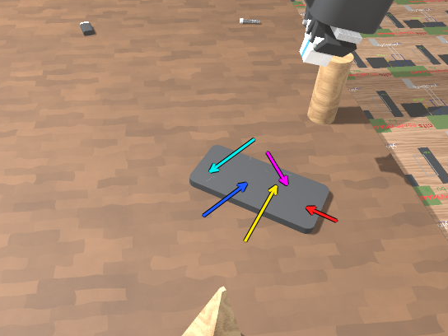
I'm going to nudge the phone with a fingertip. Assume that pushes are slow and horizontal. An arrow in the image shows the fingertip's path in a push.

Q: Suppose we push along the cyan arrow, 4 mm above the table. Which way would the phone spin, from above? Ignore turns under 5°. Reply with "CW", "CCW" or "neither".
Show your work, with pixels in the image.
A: The push goes from (253, 139) to (210, 171).
In the image, it goes mostly left.
The center of mass is at (258, 185).
The push's line passes above the center of mass.
Pushing left, above the center of mass, turns it counterclockwise.
Answer: CCW
